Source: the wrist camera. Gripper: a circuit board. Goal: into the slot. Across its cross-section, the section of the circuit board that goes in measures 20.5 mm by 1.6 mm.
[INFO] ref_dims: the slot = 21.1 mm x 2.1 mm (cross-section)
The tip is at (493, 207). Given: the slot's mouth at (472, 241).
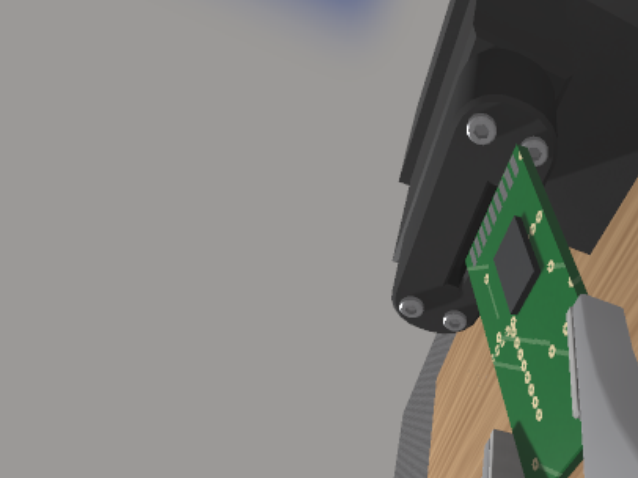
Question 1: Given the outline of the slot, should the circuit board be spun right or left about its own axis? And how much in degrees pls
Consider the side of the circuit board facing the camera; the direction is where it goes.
0°
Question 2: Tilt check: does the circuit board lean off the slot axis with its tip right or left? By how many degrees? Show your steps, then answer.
Tip at (493, 207)
30 mm back along its center line: (546, 365)
If it were straight, that would be at (484, 353)
The difference has a component of 63.9 px right
At about 8.64 px/mm, that's 63.9 / 8.64 = 7.4 mm
Its rear end leans asin(7.4 / 30) = 14° that way, so its tip points left
So: Left, 14°
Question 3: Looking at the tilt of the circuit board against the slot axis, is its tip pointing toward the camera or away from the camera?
Toward
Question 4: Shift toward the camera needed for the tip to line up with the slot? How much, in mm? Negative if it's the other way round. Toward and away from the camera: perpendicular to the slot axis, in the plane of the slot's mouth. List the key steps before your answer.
Tip at (493, 207), slot at (472, 241)
Gap along the axis ≈ 7.0 mm
Pushed straight in, it lands at (495, 181)
Its miss has a component of 61.9 px toward the camera
Scale that way ≈ 5.55 px/mm
Offset = 61.9 / 5.55 = 11.2 mm
So: -11.2
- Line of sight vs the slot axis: 35°
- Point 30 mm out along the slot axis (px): (460, 374)
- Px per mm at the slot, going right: 6.2
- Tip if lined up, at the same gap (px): (470, 267)
